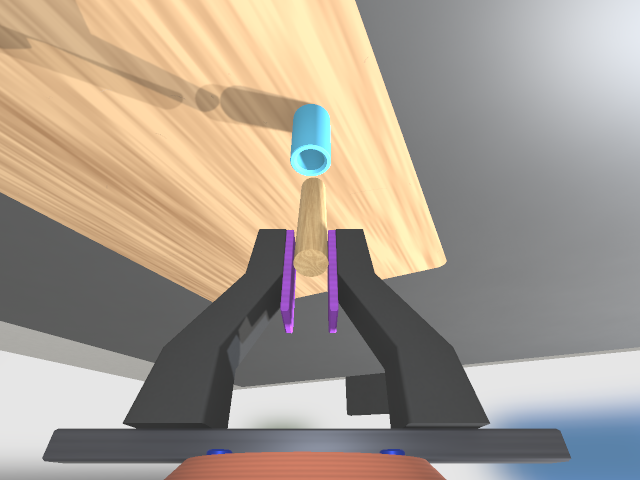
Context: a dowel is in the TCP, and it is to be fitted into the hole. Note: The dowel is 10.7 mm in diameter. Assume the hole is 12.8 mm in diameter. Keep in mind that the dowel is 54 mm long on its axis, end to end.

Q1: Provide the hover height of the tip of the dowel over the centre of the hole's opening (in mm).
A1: 13.9
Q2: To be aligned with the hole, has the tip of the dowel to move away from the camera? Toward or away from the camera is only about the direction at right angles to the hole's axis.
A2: no
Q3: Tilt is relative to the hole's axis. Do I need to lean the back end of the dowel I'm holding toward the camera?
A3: No.
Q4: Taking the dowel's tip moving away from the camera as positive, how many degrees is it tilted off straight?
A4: 22°
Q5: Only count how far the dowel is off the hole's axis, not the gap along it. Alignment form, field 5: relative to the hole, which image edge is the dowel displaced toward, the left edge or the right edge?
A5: Right edge
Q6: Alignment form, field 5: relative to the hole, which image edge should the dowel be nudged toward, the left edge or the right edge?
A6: Left edge
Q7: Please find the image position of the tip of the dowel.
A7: (313, 188)
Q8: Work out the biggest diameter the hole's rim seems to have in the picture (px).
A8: 28
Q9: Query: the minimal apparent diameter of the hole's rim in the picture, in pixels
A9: 21
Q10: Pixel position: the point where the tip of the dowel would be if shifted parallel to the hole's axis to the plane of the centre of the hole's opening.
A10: (313, 166)
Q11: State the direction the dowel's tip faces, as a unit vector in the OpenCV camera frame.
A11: [0.00, -0.55, 0.83]
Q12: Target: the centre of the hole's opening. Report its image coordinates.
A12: (310, 161)
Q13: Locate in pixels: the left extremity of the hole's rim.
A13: (296, 161)
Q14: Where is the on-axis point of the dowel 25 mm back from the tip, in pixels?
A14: (312, 216)
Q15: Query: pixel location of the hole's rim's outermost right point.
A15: (324, 162)
